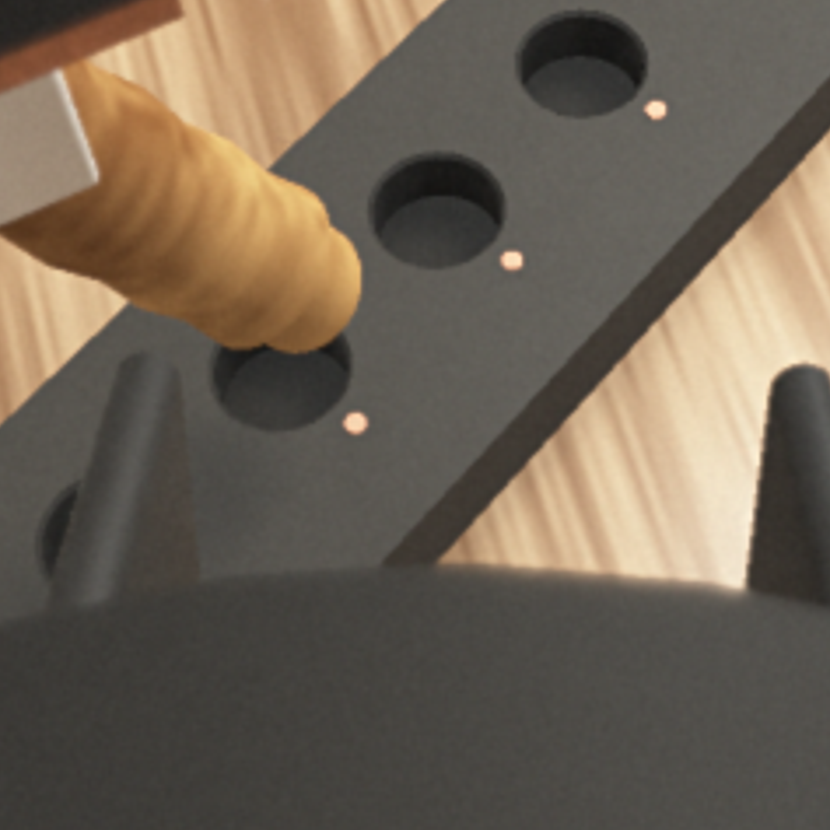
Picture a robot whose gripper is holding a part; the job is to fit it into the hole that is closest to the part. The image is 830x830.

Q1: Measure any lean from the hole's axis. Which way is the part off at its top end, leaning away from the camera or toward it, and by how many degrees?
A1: Toward the camera, 6°
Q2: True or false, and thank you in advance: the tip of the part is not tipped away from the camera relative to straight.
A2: False
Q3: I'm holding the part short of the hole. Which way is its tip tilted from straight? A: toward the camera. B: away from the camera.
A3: B
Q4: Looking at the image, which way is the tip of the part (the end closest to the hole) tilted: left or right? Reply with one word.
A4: right
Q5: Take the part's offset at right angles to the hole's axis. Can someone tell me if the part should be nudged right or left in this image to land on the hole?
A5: It should be nudged left.
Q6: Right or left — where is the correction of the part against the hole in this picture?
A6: Left
